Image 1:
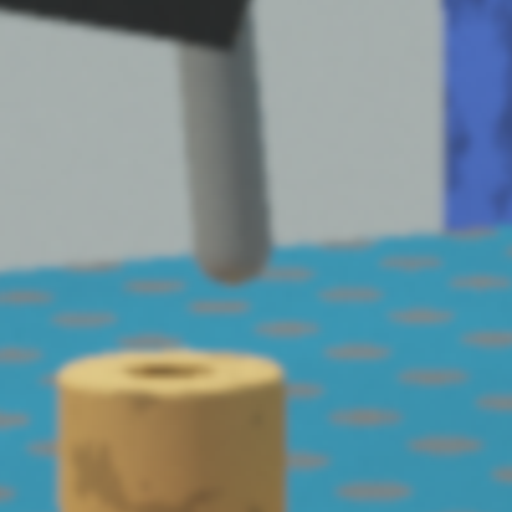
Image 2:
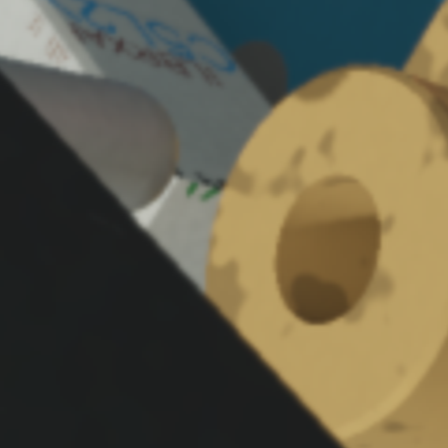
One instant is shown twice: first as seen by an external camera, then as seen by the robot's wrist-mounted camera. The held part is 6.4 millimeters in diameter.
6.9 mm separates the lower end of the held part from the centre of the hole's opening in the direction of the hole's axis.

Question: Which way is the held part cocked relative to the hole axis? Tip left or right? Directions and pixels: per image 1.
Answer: right

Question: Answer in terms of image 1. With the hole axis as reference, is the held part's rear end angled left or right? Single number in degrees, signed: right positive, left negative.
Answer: -4

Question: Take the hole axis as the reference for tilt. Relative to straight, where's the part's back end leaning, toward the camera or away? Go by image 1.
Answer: It's leaning away from the camera.

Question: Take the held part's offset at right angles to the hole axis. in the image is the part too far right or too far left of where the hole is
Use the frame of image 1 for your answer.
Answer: too far right

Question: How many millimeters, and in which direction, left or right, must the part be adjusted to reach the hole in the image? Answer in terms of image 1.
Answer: 5.3 mm, left

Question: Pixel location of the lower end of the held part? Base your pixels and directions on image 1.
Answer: x=236, y=285

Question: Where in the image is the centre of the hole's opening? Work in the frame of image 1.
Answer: x=171, y=370

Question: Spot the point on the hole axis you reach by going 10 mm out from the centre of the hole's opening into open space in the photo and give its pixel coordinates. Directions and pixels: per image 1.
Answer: x=169, y=247

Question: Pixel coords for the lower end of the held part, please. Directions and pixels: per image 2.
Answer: x=161, y=159

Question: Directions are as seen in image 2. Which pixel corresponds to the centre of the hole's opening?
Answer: x=327, y=249

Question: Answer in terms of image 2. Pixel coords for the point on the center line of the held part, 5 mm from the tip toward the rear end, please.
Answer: x=79, y=142

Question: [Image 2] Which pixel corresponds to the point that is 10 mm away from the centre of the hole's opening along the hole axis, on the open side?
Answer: x=162, y=198

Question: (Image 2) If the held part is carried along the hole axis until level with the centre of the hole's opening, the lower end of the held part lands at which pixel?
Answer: x=271, y=193

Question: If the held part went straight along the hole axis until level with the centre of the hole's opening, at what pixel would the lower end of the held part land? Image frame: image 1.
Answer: x=237, y=370

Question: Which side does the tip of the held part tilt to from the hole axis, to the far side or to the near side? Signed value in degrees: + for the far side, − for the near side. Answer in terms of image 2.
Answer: 3

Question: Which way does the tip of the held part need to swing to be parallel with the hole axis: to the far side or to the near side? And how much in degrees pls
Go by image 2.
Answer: 3 degrees to the near side
